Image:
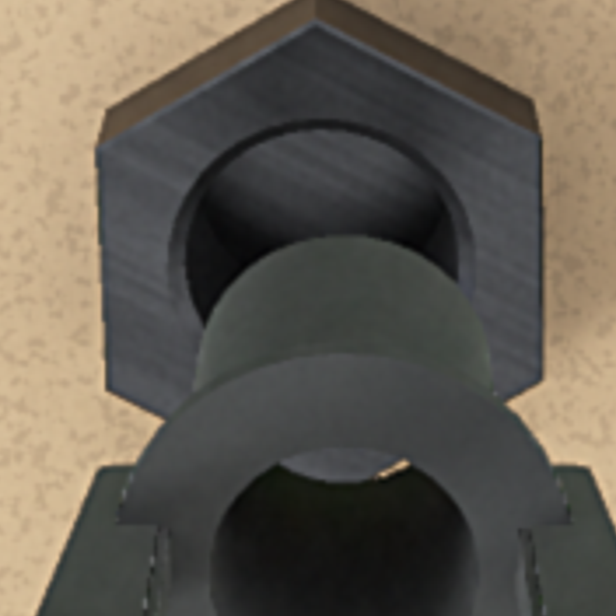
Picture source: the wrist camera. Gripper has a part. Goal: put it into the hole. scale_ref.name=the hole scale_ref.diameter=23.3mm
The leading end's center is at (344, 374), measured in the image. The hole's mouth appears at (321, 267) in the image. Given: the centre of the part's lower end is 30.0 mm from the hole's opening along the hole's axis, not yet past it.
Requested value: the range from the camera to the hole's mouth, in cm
23.6 cm

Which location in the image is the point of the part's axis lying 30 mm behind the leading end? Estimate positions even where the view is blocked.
(343, 558)

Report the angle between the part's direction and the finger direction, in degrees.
2°

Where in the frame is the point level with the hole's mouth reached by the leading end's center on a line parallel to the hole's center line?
(343, 237)

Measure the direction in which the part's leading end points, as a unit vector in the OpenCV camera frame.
[0.00, -0.21, 0.98]

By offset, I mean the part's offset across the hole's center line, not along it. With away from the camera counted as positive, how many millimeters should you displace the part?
2.7 mm

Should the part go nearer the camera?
No

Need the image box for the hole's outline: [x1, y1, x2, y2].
[184, 136, 458, 396]
